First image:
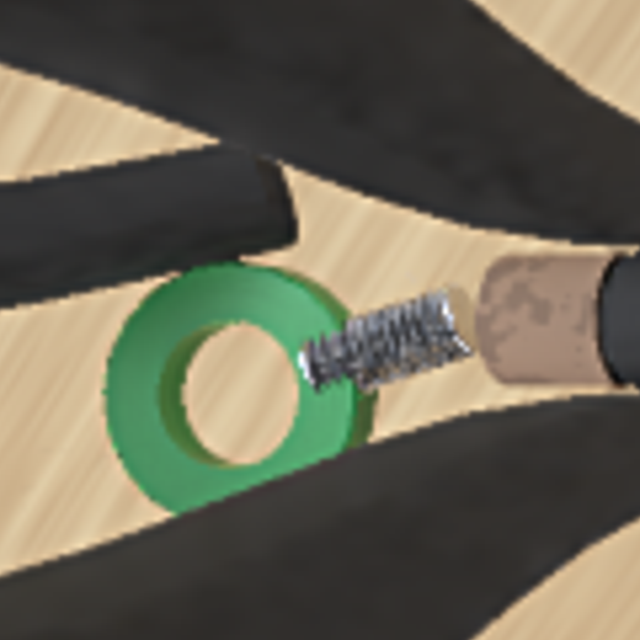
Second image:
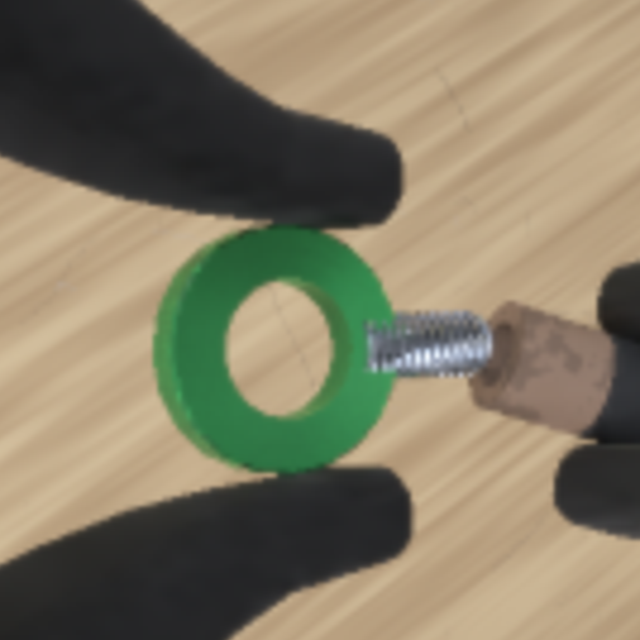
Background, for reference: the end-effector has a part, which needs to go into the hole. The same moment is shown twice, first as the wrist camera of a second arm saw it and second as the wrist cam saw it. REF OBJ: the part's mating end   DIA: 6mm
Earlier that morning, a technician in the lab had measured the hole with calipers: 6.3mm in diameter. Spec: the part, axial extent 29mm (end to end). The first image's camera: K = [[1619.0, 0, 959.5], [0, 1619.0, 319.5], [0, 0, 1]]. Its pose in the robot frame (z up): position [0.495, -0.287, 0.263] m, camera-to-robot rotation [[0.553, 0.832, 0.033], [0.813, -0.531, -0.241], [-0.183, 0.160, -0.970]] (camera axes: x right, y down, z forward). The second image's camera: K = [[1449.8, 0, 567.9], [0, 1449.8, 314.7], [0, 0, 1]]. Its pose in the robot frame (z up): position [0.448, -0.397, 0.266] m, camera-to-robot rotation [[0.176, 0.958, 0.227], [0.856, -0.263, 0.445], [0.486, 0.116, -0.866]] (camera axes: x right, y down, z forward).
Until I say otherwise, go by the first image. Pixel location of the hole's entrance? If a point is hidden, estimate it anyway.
[511, 320]
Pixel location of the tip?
[467, 318]
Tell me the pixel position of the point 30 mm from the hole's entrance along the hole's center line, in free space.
[177, 320]
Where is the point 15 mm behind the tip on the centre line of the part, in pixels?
[287, 378]
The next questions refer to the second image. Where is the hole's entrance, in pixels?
[496, 354]
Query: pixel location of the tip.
[474, 343]
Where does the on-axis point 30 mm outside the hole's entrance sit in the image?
[179, 252]
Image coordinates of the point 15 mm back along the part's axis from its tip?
[324, 347]
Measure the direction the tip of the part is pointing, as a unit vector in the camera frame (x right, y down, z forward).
[0.79, -0.01, 0.61]
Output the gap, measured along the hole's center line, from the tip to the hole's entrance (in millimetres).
3.0
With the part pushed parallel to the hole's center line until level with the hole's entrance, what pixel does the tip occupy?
[502, 352]
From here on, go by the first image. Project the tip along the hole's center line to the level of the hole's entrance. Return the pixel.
[502, 318]
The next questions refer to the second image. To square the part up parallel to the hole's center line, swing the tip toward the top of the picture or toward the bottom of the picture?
Down
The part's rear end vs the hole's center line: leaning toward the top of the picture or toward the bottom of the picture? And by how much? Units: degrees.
16.2° down
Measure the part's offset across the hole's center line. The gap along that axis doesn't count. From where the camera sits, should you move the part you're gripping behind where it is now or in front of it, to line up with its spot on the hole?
Behind
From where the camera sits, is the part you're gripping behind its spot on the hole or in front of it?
In front
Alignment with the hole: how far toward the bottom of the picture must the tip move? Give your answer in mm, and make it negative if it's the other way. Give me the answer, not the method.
0.3
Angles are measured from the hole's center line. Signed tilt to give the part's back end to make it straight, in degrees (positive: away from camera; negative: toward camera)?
+12.1°
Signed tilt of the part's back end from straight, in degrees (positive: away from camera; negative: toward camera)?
-12.1°
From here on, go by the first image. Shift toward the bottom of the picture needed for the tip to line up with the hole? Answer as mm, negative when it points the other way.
0.1
